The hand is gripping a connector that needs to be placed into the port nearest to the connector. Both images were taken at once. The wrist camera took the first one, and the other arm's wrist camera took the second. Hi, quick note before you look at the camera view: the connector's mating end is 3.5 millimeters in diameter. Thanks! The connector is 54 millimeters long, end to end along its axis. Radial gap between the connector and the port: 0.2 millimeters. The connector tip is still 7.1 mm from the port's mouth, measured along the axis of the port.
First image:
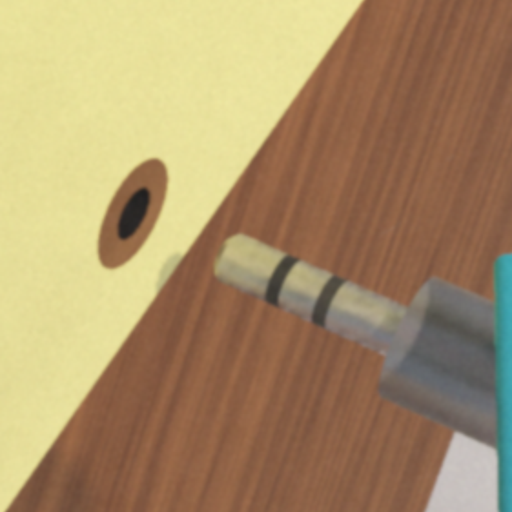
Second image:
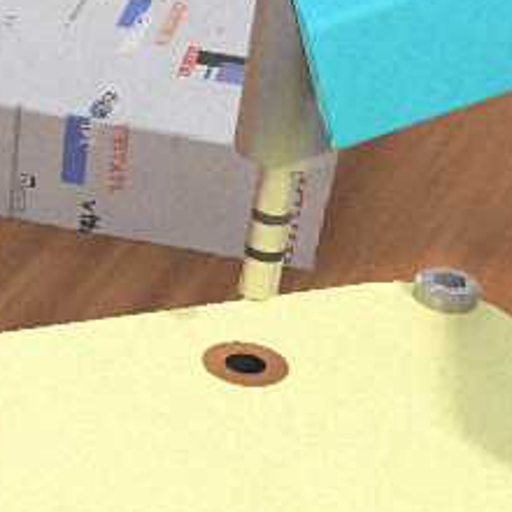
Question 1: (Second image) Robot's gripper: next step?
It's lined up and straight, so slide it straight in.
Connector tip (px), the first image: (223, 254)
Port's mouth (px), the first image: (133, 213)
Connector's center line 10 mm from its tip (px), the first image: (355, 313)
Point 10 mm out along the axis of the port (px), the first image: (262, 269)
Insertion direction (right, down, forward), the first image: [-0.91, -0.37, 0.17]
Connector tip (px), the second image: (256, 295)
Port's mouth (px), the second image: (245, 364)
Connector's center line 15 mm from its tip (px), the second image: (285, 138)
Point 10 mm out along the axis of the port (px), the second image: (262, 267)
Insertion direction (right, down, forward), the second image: [-0.08, 0.77, 0.64]
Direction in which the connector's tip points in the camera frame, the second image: [-0.08, 0.77, 0.63]
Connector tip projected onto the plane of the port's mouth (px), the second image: (244, 362)
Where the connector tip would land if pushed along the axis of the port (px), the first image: (133, 215)
